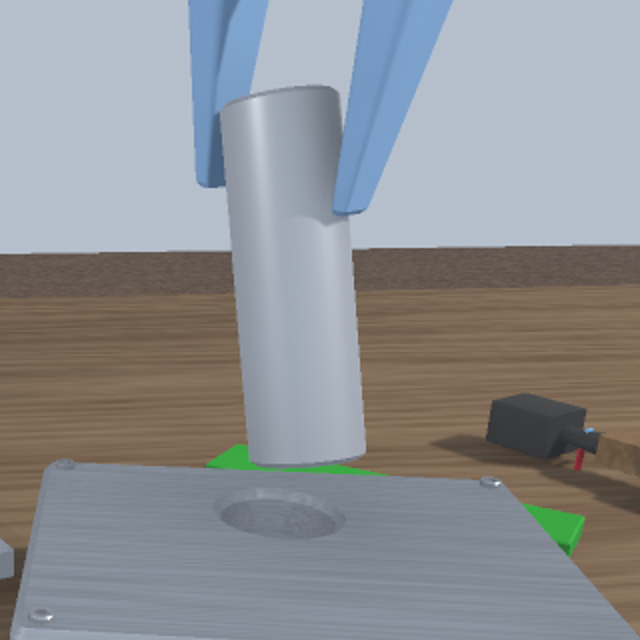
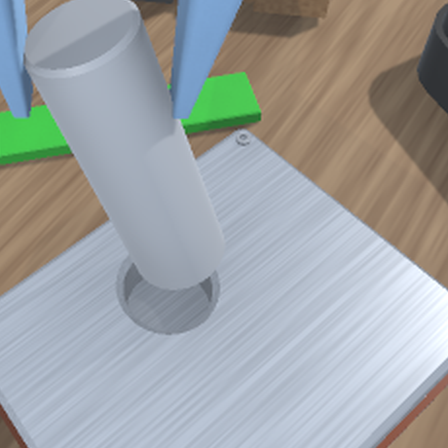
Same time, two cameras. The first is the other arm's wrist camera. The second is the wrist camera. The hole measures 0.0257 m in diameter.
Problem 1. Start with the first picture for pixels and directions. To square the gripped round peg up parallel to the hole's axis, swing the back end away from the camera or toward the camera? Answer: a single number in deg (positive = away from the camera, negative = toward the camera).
-11
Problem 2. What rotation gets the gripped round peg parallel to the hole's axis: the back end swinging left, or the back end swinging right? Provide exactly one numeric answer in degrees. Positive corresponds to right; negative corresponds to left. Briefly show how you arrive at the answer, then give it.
Tip at (307, 460)
50 mm back along its center line: (289, 234)
If it were straight, that would be at (331, 234)
The difference has a component of 42.2 px left
At about 4.84 px/mm, that's 42.2 / 4.84 = 8.7 mm
Its back end leans asin(8.7 / 50) = 10° that way, so its tip points right
Answer: 10
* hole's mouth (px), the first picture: (278, 512)
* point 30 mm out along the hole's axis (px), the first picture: (291, 385)
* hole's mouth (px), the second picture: (167, 284)
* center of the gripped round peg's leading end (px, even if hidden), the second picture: (180, 250)
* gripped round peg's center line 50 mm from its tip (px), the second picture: (123, 128)
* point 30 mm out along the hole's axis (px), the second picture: (165, 229)
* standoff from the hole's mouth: 12.7 mm
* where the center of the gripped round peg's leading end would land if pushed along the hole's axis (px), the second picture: (180, 272)
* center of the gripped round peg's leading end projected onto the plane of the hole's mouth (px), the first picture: (301, 512)
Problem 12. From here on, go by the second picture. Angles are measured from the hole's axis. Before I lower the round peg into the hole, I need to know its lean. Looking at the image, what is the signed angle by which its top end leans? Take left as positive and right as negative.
14°
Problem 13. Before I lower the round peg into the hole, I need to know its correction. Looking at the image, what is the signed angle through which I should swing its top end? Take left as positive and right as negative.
-14°
